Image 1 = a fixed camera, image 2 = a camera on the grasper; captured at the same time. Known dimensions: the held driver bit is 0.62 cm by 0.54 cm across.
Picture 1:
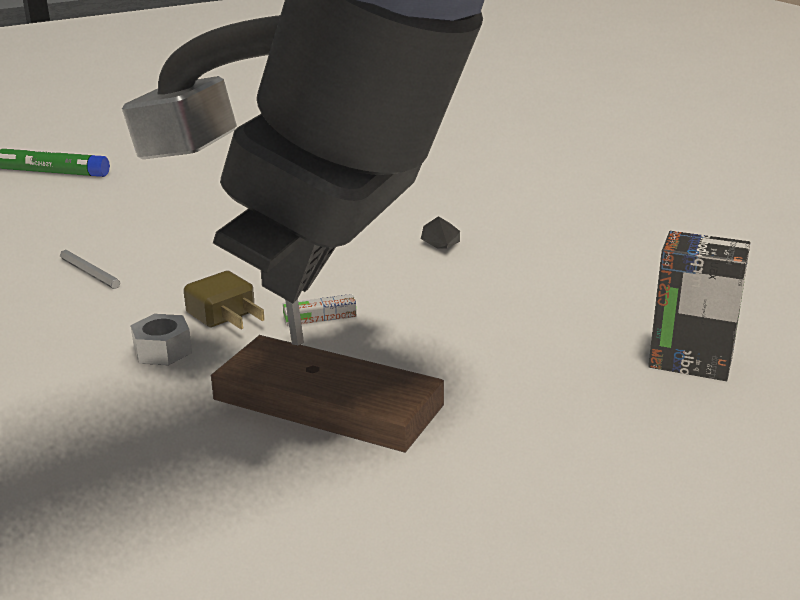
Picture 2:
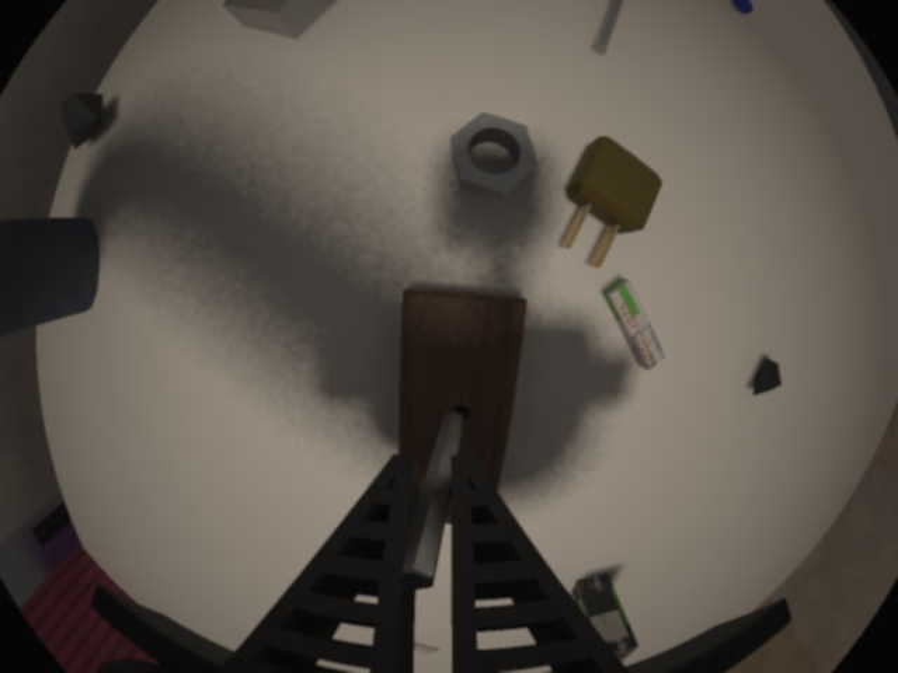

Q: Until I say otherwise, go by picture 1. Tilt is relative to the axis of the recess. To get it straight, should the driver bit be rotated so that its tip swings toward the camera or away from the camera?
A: Toward the camera

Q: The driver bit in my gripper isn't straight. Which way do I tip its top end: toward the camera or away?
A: Away from the camera.

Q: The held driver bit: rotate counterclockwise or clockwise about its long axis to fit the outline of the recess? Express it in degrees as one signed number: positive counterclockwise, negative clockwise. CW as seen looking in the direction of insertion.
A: -4
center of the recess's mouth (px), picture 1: (312, 369)
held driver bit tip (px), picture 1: (297, 342)
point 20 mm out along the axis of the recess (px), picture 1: (310, 330)
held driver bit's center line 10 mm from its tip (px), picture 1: (295, 323)
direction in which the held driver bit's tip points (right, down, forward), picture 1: [0.06, 0.84, 0.54]
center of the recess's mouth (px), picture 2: (460, 413)
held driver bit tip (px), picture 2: (453, 419)
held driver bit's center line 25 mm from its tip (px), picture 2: (442, 469)
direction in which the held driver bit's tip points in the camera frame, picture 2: [0.12, -0.21, 0.97]
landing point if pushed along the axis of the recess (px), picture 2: (453, 399)
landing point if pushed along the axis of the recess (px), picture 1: (299, 370)

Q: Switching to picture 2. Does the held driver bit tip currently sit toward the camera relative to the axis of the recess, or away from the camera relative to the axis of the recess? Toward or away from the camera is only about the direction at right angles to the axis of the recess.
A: toward

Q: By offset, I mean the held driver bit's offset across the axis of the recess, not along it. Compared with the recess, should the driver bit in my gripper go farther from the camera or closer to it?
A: It should go farther from the camera.
